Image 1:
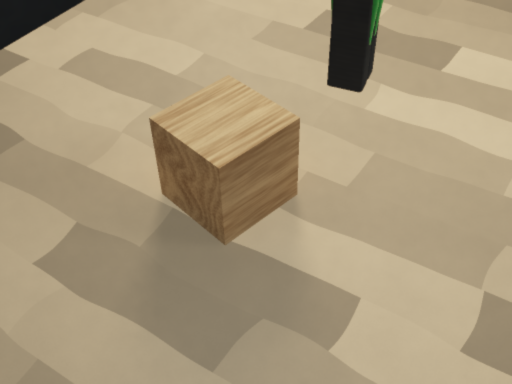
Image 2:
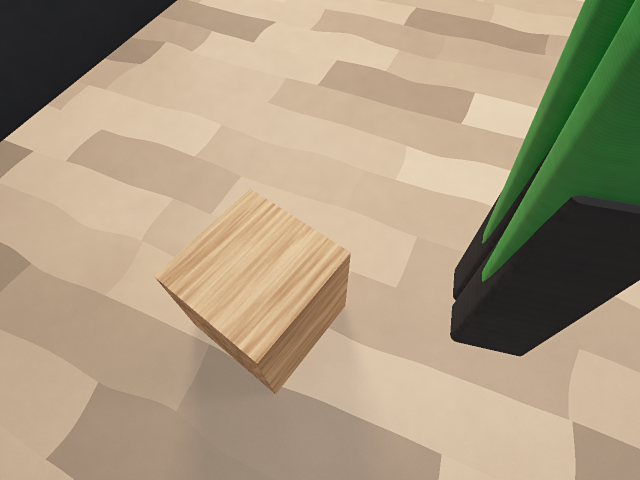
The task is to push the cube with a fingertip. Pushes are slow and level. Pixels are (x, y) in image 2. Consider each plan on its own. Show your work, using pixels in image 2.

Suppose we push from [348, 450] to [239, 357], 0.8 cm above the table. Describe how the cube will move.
Center of mass: [263, 293]
Looking along the push, its line passes 2.6 cm left of the center of mass.
Pushing on the left turns it clockwise.
Answer: It slides, and turns clockwise by about 35° (seen from above).

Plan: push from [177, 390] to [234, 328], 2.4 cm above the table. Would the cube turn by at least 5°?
Center of mass: [263, 293]
The line of the push goes through the center of mass.
That leaves almost no lever to turn it.
Answer: No

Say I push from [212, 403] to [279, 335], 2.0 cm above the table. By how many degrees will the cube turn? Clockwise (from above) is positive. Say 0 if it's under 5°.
Center of mass: [263, 293]
Looking along the push, its line passes 1.7 cm right of the center of mass.
Pushing on the right turns it counterclockwise.
Answer: -29

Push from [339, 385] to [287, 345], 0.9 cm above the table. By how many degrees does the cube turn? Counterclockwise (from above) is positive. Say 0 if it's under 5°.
Center of mass: [263, 293]
Looking along the push, its line passes 0.9 cm left of the center of mass.
Pushing on the left turns it clockwise.
Answer: -8

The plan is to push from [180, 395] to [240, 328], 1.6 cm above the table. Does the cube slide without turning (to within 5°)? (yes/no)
Center of mass: [263, 293]
Looking along the push, its line passes 0.1 cm left of the center of mass.
That leaves almost no lever to turn it.
Answer: yes
